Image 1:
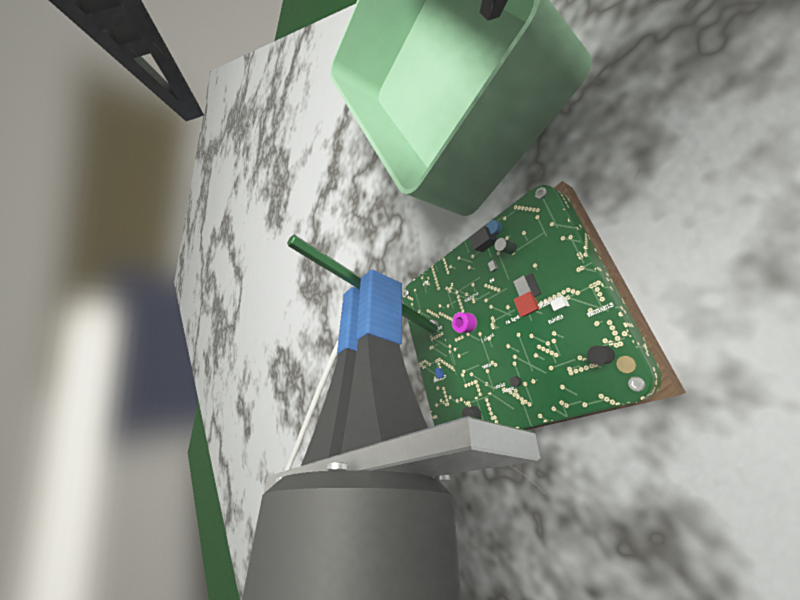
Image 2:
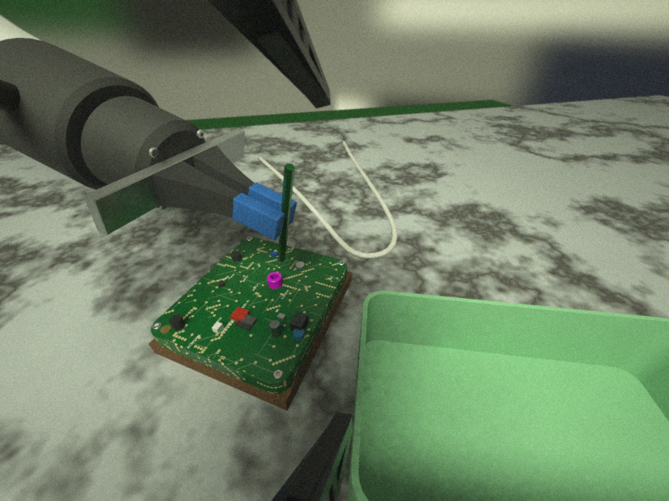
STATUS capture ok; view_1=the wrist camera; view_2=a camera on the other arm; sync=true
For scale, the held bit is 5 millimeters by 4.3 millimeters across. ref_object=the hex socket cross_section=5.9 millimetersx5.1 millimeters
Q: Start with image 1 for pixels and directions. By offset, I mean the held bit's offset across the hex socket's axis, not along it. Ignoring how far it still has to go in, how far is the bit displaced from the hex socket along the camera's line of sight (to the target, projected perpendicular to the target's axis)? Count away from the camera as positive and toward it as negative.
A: +10 mm
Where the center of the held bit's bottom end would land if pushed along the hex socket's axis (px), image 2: x=282, y=267
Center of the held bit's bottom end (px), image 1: x=434, y=329

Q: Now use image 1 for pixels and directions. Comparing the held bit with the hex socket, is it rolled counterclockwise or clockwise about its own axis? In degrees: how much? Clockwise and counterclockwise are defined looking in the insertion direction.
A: Hard to tell from this view: somewhere between 17° clockwise and 13° counterclockwise. A closer look or another angle would help.
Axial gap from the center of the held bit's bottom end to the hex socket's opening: 7 mm
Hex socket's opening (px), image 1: x=459, y=322
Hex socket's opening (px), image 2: x=274, y=276
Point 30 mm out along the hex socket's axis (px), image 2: x=268, y=242
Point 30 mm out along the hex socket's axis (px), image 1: x=414, y=318

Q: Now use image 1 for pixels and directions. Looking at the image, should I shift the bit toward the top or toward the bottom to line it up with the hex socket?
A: Shift it toward the top of the image.
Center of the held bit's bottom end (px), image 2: x=281, y=259
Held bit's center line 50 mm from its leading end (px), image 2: x=285, y=212

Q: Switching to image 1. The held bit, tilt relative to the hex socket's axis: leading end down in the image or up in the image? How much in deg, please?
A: Down, 20°

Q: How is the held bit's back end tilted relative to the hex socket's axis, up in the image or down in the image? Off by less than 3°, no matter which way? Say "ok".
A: Up
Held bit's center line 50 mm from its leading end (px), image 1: x=360, y=283
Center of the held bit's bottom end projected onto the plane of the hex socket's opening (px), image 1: x=444, y=329

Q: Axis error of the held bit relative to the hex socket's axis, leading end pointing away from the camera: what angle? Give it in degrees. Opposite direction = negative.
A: 3

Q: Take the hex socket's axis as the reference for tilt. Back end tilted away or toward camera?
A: toward
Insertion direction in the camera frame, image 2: [-0.01, 0.78, 0.62]
